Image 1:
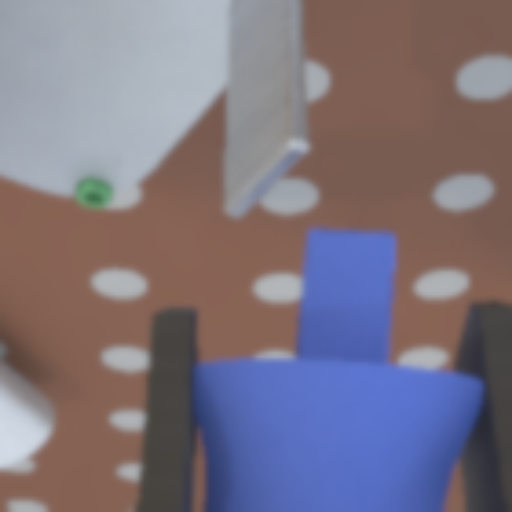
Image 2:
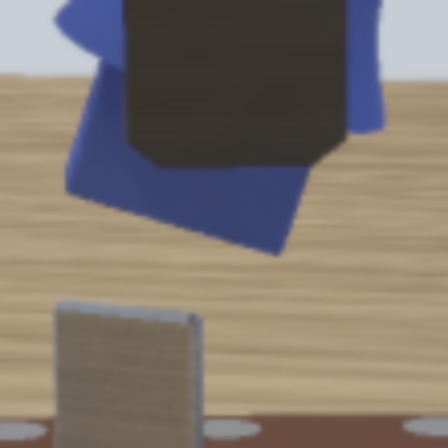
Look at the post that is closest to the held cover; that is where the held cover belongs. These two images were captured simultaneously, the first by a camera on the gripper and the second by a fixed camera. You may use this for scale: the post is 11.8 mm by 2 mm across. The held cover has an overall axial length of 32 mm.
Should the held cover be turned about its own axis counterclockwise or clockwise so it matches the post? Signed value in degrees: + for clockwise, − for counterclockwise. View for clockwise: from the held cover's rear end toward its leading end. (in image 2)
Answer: 29.2
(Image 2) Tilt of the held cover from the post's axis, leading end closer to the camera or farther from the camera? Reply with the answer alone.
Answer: Farther
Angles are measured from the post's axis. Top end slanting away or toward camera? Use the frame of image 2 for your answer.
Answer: toward
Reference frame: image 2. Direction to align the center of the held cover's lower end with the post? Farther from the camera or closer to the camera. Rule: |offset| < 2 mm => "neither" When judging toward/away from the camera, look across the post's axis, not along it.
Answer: Closer
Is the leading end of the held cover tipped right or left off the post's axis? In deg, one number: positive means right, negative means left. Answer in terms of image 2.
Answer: -18.0
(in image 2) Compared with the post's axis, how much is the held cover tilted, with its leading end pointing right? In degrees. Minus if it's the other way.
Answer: -18.0
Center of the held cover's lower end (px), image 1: (346, 259)
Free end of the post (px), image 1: (265, 184)
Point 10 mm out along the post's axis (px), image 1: (265, 281)
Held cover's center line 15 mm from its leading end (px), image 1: (331, 433)
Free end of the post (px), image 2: (126, 307)
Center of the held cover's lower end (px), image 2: (171, 214)
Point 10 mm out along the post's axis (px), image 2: (125, 169)
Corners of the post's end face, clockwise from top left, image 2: (58, 301), (65, 299), (196, 312), (190, 315)
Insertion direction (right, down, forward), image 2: [0.03, 0.99, 0.14]
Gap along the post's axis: 5.5 mm
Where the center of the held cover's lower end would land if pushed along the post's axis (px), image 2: (171, 287)
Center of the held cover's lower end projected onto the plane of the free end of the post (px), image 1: (343, 208)
